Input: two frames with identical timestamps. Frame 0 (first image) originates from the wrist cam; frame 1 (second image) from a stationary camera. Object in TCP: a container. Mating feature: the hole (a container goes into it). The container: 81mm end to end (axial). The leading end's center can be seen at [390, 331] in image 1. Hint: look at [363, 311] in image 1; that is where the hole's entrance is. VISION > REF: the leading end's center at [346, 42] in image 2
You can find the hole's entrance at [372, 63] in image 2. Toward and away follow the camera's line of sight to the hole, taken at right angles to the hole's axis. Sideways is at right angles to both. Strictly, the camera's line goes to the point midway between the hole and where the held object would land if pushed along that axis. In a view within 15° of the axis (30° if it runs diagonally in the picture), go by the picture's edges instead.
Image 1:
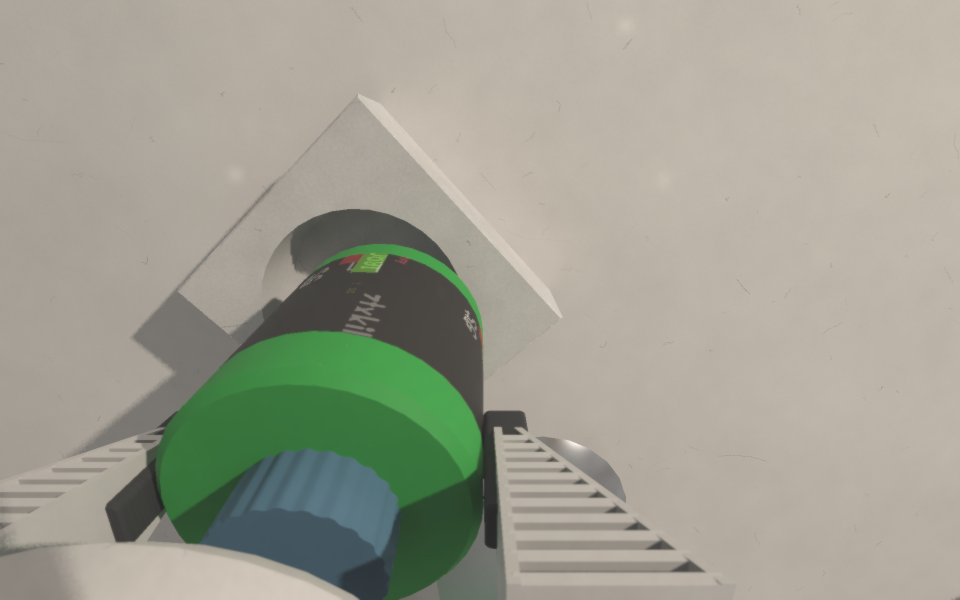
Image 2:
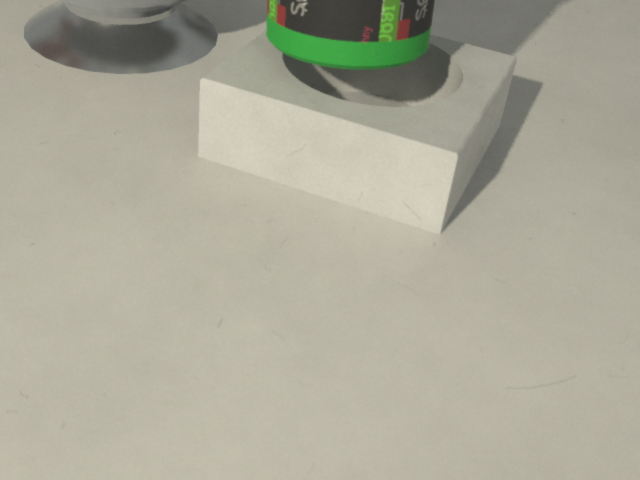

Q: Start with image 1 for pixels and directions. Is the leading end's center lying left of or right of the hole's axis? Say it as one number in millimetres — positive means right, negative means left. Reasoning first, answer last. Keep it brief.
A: Leading end at [390, 331], hole at [363, 311]
Gap along the axis ≈ 7.4 mm
Pushed straight in, it lands at [394, 322]
Its miss has a component of 32.0 px right
Scale that way ≈ 3.01 px/mm
Offset = 32.0 / 3.01 = 10.6 mm
So: 10.6

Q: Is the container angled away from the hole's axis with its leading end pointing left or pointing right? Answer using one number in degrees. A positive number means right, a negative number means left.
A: -3

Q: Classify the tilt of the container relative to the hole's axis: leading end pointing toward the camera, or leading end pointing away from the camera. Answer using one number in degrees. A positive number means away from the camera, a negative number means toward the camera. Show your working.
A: Leading end at [390, 331]
50 mm back along its center line: [348, 438]
If it were straight, that would be at [346, 420]
The difference has a component of 16.8 px away from the camera
At about 3.89 px/mm, that's 16.8 / 3.89 = 4.3 mm
Its back end leans asin(4.3 / 50) = 5° that way, so its leading end points toward the camera
So: -5
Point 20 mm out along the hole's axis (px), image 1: [347, 335]
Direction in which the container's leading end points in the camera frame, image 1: [0.00, -0.41, 0.91]
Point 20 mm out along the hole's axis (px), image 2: [380, 12]
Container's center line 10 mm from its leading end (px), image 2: [349, 16]
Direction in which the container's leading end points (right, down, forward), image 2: [-0.07, 0.85, 0.52]
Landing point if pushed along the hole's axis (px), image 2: [344, 60]

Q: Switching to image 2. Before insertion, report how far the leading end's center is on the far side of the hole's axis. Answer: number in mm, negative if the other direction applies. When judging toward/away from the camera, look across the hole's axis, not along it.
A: -1.5

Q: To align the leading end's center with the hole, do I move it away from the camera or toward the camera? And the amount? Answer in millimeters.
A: 1.5 mm away
